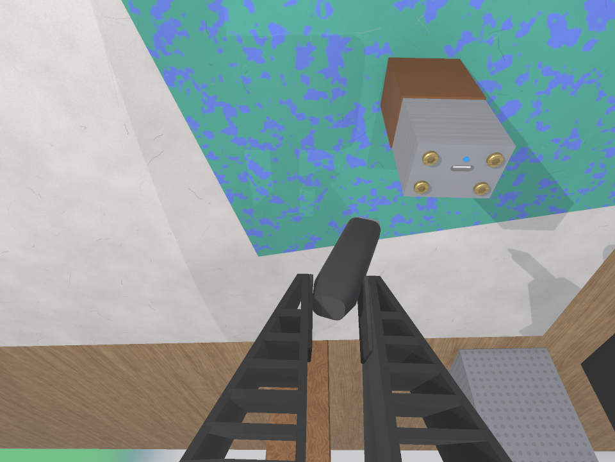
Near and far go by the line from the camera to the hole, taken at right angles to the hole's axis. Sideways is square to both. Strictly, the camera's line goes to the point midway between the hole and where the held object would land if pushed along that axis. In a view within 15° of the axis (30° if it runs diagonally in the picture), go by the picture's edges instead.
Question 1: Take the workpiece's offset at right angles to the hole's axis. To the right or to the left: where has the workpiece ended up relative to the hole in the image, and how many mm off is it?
To the left, 35 mm
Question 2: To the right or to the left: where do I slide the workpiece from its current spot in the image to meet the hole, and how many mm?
To the right, 35 mm
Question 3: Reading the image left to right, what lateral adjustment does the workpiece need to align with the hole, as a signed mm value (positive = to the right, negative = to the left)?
+35 mm
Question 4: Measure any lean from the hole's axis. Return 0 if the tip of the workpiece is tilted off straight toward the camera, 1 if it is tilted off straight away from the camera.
1
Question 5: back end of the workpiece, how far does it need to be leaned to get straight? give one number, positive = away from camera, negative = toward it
+26°
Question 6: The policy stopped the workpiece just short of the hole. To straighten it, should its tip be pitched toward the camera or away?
Its tip should be pitched toward the camera.
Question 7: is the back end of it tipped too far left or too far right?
left
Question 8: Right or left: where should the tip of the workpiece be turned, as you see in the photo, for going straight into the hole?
left
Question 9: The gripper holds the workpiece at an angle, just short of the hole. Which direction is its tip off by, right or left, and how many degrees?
Right, 8 degrees
